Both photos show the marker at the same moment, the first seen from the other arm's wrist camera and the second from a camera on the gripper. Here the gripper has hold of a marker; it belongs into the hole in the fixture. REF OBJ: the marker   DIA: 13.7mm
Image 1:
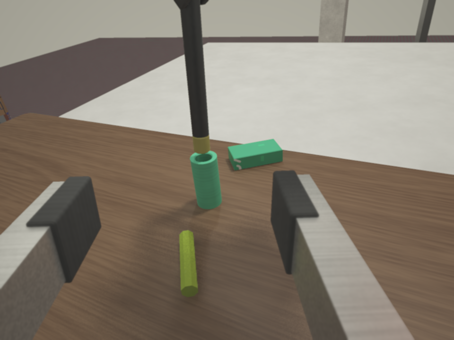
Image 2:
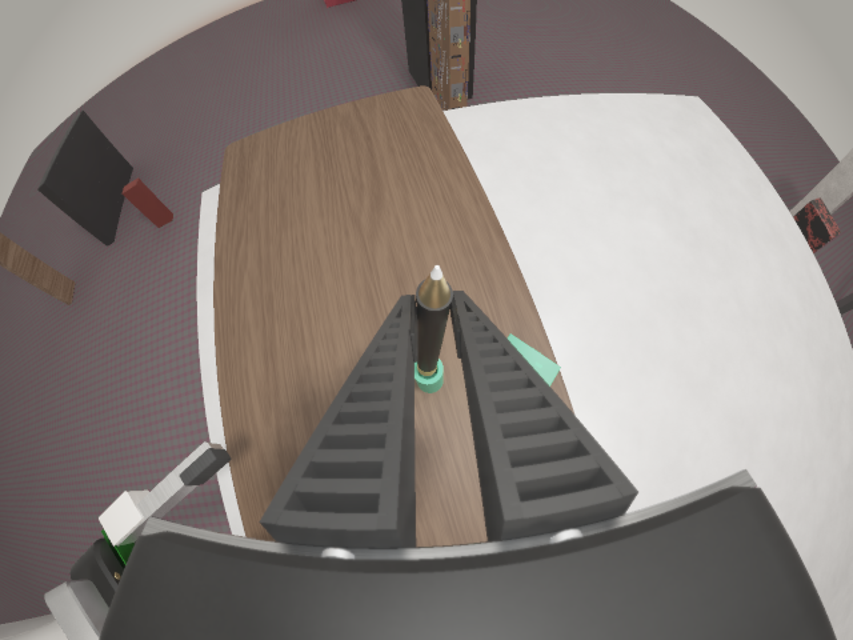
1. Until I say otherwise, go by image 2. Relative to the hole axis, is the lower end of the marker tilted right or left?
Left
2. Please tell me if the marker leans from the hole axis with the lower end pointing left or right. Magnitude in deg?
Left, 4°
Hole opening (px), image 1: [203, 157]
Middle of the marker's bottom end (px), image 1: [202, 150]
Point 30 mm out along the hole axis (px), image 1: [198, 124]
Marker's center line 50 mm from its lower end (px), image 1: [197, 90]
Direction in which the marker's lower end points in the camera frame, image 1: [0.04, 0.87, 0.49]
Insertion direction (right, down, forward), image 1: [0.08, 0.84, 0.54]
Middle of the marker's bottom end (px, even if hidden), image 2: [426, 366]
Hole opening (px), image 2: [427, 369]
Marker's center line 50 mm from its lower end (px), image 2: [428, 348]
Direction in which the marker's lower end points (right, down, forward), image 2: [-0.02, 0.34, 0.94]
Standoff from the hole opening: 0.0060 m
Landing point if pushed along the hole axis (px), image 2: [427, 368]
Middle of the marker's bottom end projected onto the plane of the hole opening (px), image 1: [202, 157]
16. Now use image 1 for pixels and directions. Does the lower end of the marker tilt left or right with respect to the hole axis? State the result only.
Left
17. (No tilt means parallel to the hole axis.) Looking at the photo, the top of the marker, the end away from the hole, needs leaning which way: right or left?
left
